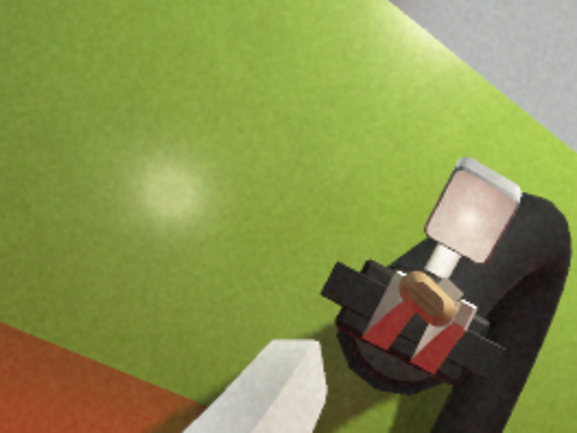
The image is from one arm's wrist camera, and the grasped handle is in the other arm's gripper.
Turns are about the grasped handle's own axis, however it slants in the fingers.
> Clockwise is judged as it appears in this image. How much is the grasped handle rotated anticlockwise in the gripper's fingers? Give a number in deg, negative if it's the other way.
-16
